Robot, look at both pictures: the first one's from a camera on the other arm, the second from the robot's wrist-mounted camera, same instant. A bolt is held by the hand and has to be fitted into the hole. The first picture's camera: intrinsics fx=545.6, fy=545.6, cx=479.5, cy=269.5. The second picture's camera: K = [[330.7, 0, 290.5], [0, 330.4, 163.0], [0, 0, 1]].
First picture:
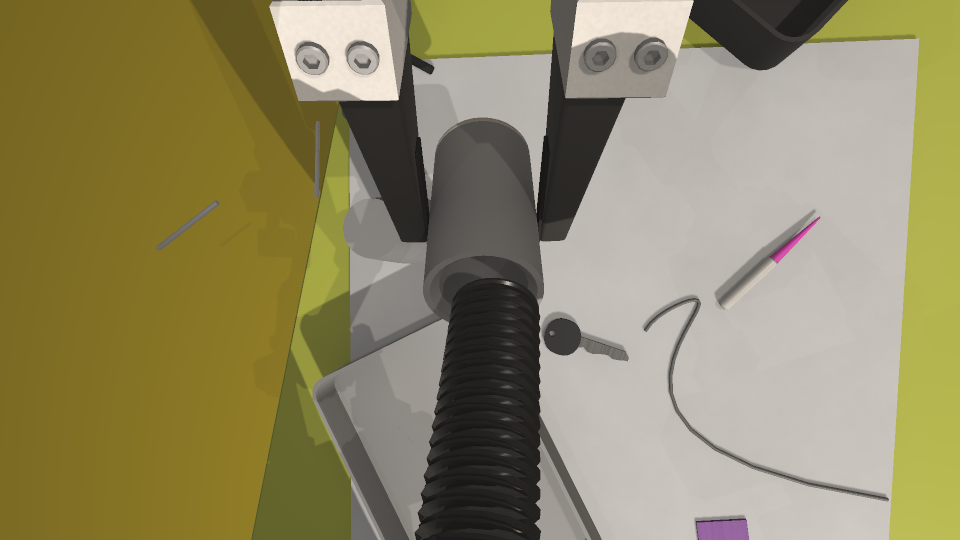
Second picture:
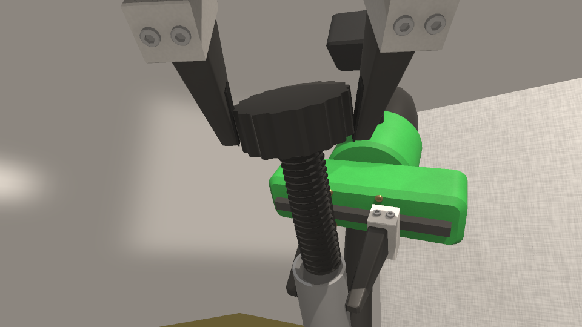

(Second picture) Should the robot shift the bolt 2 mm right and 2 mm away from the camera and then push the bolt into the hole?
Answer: No. That move goes the wrong way. Swing the bolt's rear end 3 degrees right and 5 degrees towards the camera, pivoting on its tip. Move the bolt 2 mm left and 2 mm away from the camera. Then guide it straight in.
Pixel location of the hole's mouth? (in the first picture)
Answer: [483, 293]
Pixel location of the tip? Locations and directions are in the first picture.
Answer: [495, 306]
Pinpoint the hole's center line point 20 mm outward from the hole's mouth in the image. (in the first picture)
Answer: [484, 369]
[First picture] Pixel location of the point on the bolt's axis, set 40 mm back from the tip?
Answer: [481, 481]
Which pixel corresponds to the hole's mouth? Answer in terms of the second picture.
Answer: [318, 265]
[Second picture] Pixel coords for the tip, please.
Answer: [322, 262]
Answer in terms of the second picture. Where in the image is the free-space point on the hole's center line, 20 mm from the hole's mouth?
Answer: [314, 235]
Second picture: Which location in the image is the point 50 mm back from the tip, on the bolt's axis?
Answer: [305, 174]
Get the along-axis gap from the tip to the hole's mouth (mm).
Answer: 4 mm
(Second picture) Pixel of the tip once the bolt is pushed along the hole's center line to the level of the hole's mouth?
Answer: [323, 267]
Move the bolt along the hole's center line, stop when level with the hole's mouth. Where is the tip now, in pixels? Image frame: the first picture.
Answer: [495, 294]
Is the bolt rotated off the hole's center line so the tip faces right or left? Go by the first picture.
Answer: right
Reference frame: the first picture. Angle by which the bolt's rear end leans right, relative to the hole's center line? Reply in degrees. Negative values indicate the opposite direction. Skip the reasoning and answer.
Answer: -5
